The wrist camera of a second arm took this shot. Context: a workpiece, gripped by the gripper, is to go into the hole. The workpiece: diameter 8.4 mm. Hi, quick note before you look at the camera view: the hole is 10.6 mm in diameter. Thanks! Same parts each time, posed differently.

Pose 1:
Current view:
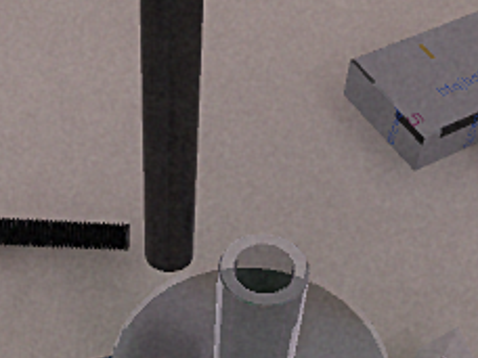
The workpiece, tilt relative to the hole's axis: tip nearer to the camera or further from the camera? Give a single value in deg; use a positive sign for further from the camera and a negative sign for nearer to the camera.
-6.2
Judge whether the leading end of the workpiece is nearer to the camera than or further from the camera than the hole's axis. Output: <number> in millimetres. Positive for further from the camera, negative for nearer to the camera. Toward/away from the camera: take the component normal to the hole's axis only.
1.6
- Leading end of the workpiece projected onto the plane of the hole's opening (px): x=169, y=256

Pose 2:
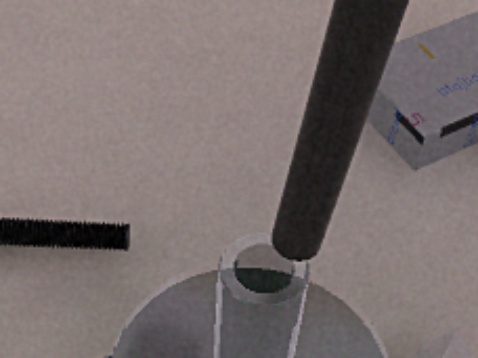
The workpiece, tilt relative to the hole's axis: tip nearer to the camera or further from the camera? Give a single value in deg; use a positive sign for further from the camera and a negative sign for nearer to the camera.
2.6
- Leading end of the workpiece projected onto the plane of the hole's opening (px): x=291, y=269

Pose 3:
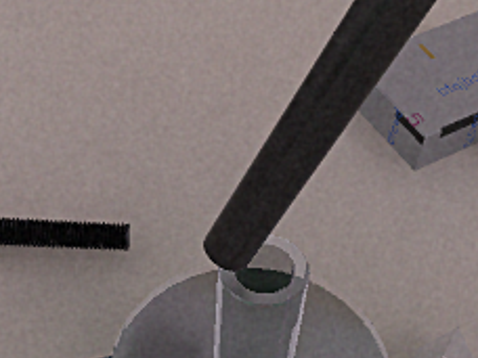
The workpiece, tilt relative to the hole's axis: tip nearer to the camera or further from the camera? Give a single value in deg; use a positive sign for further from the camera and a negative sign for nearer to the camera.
-5.0
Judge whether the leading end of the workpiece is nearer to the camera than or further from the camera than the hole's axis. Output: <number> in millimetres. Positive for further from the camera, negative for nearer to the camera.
-2.8
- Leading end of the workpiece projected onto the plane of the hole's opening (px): x=225, y=277

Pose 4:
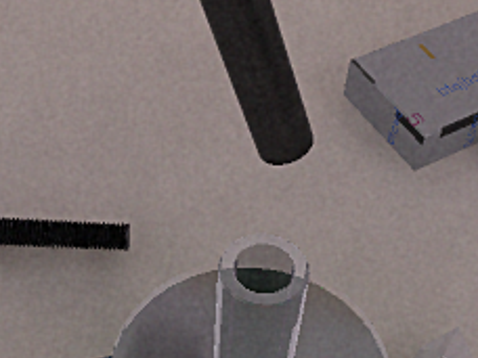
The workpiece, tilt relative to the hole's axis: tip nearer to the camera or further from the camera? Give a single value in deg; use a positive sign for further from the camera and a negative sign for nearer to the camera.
-2.4
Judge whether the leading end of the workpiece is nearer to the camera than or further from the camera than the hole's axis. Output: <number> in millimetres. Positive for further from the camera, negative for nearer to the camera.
1.1
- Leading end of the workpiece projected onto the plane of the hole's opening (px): x=270, y=263

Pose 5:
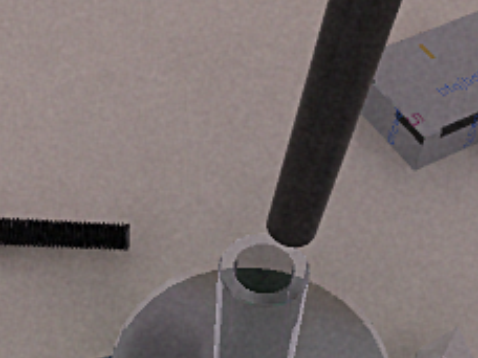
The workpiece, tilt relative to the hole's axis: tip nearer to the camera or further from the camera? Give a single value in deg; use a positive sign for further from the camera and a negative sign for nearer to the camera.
2.8
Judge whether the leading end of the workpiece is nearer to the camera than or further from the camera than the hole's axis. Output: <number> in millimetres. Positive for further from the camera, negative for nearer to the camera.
1.3
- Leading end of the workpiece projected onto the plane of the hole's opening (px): x=285, y=265

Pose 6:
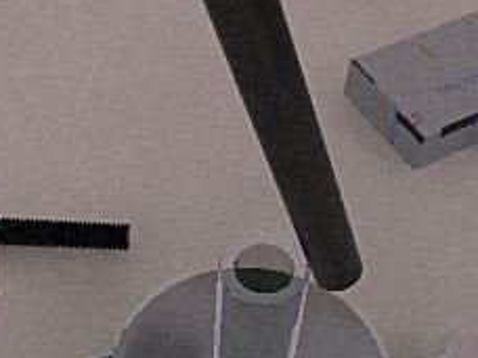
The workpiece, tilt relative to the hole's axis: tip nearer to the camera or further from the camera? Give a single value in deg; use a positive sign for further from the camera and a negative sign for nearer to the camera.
4.8
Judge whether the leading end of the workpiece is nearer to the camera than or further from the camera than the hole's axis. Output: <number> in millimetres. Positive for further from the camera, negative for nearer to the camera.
-0.9
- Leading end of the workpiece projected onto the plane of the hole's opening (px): x=334, y=284

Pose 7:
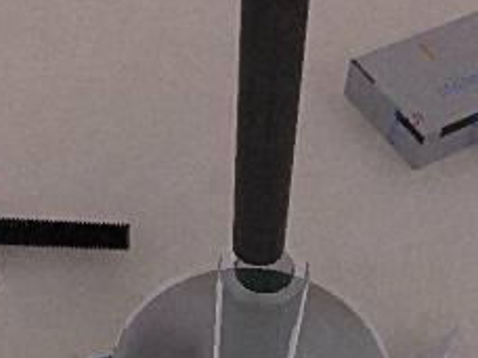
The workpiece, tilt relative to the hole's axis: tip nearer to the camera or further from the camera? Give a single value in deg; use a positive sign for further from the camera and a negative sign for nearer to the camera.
-4.9
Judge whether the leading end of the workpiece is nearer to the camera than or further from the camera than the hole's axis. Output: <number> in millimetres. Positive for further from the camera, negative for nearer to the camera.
-3.5
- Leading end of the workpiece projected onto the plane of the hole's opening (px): x=254, y=283

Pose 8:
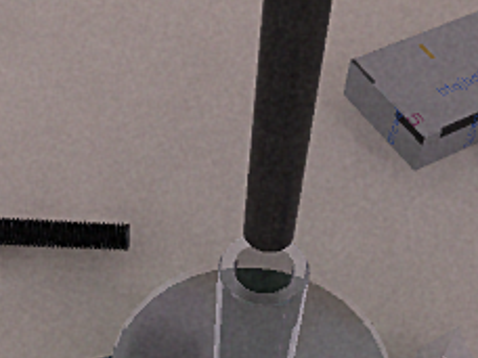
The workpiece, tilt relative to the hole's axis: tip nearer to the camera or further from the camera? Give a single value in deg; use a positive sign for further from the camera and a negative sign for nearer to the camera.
0.0
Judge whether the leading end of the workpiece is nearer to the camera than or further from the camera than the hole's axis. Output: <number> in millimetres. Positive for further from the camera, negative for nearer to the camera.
0.0
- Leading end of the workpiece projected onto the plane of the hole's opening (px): x=264, y=268
